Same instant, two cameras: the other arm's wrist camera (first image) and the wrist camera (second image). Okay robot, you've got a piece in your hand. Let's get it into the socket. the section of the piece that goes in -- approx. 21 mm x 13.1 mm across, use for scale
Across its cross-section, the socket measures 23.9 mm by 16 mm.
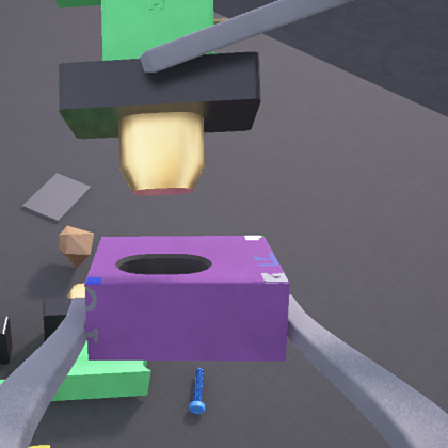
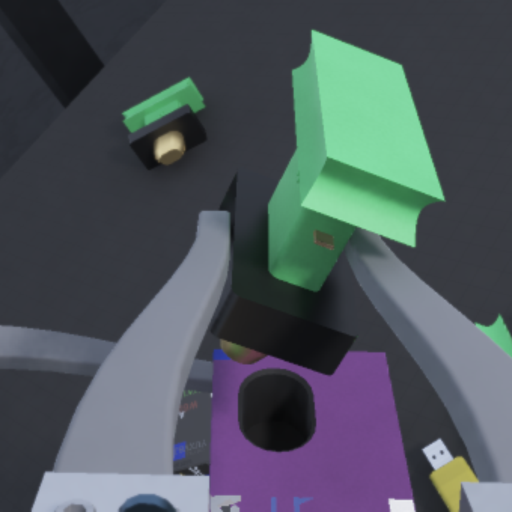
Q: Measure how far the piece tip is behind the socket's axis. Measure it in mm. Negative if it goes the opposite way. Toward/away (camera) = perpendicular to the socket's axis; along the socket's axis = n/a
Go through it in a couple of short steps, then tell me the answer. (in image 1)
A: Image 1: leading end at (162,191), socket at (163,263)
Image 2: leading end at (240,340), socket at (276,407)
Let g be the gap along the axis, d the offset away from image 1's camera, and s the offset to the right in image 1
s ≈ -0.1 mm
In image 1 it looks 17.6 mm out along the axis: 0.95 g + 0.31 d = 17.6
In image 2 it looks -8.8 mm across the axis (right is positive): 1.0 d + 0.08 s = -8.8
Solving: g = 21.4 mm, d = -8.8 mm
Answer: -8.8
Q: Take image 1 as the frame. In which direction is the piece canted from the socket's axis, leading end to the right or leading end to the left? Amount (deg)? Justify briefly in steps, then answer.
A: Leading end at (162,191)
30 mm back along its center line: (159,72)
If it were straight, that would be at (161,63)
The difference has a component of 2.5 px to the left
At about 4.19 px/mm, that's 2.5 / 4.19 = 0.6 mm
Its back end leans asin(0.6 / 30) = 1° that way, so its leading end points to the right
Answer: right, 1 degree
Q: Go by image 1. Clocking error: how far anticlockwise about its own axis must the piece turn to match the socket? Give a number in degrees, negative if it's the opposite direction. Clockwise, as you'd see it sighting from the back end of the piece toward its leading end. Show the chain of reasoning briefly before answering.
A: Across its leading end, its midline runs from (132,193) to (192,190)
Matched to the socket, that would run from (132,192) to (192,190)
So it's rolled about 2° clockwise
Answer: +2
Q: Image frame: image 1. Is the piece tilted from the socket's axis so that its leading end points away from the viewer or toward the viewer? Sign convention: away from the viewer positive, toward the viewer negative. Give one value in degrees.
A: -22
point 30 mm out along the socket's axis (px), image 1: (162,151)
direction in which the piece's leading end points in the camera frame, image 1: [0.02, 1.00, -0.07]
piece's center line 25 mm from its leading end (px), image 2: (285,256)
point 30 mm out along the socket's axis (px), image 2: (281,310)
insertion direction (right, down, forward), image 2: [0.01, 0.85, 0.53]
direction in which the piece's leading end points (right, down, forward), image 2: [-0.36, 0.80, 0.49]
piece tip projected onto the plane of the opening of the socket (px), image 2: (239,407)
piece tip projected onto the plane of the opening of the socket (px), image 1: (163,274)
